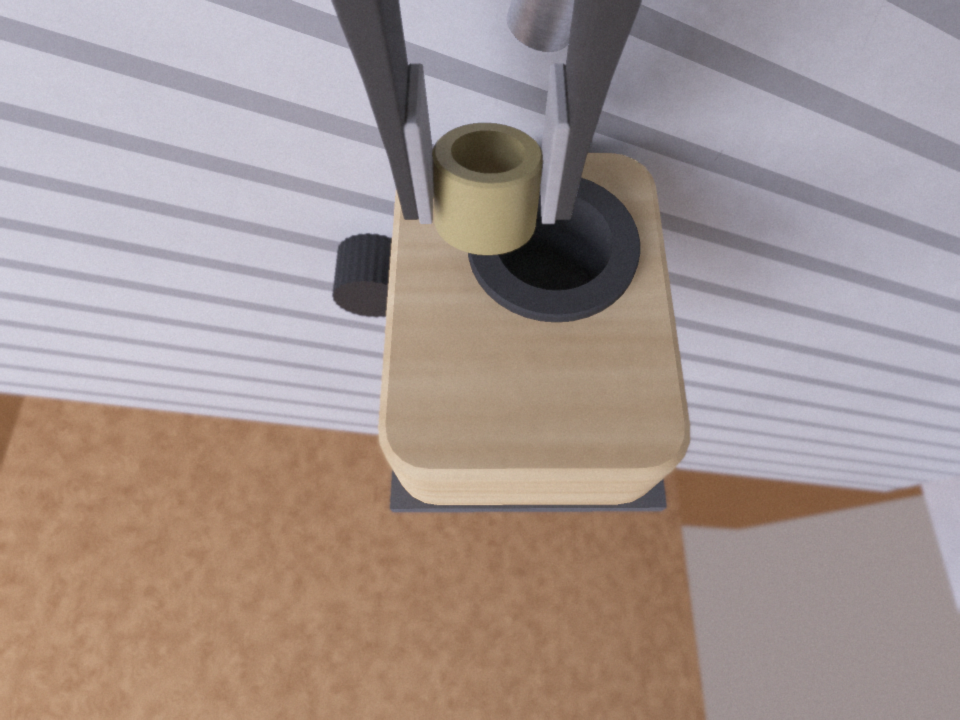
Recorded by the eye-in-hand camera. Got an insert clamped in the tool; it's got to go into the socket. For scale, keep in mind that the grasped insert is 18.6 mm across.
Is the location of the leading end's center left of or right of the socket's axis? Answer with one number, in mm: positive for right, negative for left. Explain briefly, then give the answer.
Leading end at (485, 220), socket at (553, 239)
Gap along the axis ≈ 9.5 mm
Pushed straight in, it lands at (485, 249)
Its miss has a component of 67.6 px left
Scale that way ≈ 5.01 px/mm
Offset = 67.6 / 5.01 = 13.5 mm
Final answer: -13.5

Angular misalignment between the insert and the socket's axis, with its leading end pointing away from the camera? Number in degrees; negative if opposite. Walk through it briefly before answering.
If it were straight, the insert would be seen about 37° from end-on
It's seen about 51° from end-on
Its back end leans 51 - 37 = 14° away from the camera, so its leading end points towards the camera
Final answer: -14

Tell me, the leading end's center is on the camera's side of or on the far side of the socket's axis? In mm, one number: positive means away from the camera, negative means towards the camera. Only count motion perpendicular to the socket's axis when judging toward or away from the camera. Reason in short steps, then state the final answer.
Leading end at (485, 220), socket at (553, 239)
Gap along the axis ≈ 9.5 mm
Pushed straight in, it lands at (485, 249)
Its miss has a component of 15.4 px towards the camera
Scale that way ≈ 4.2 px/mm
Offset = 15.4 / 4.2 = 3.7 mm
Final answer: -3.7

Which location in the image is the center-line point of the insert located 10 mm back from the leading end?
(487, 174)

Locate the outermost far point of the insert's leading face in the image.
(489, 189)

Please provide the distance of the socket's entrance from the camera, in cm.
12.5 cm

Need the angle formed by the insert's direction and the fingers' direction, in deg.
14°

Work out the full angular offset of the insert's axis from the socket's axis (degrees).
14°
